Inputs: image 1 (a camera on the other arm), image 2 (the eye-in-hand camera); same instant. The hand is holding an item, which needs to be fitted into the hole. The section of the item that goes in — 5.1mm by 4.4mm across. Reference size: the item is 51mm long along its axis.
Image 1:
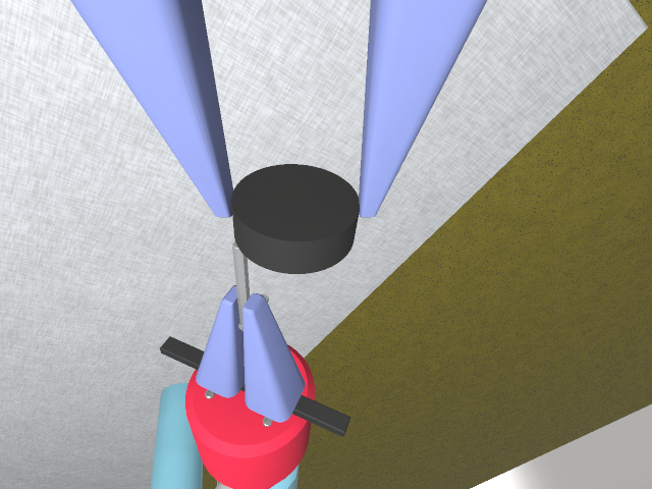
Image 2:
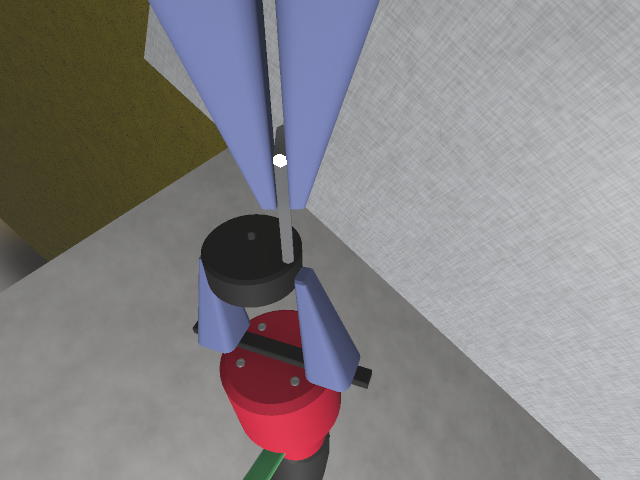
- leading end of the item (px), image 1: (239, 243)
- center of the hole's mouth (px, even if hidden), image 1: (303, 226)
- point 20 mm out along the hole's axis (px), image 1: (300, 263)
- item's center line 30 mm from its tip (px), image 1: (243, 297)
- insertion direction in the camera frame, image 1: [0.09, -0.73, -0.68]
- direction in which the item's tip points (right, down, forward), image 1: [0.08, -0.73, -0.68]
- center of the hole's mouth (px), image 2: (250, 236)
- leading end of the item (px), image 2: (288, 259)
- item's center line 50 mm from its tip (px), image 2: (280, 152)
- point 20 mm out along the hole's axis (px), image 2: (245, 200)
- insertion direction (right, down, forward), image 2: [-0.01, 0.72, 0.69]
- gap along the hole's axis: 3 mm
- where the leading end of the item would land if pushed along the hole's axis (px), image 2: (288, 264)
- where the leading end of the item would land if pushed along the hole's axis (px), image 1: (238, 238)
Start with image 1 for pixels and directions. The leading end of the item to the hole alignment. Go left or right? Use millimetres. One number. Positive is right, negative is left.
23
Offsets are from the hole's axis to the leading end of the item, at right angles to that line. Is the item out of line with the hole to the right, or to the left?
left
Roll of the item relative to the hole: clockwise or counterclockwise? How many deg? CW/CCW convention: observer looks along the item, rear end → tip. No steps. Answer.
counterclockwise, 23 deg
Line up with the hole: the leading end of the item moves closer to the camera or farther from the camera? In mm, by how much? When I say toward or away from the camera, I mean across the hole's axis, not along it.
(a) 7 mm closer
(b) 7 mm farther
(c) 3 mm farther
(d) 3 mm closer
b
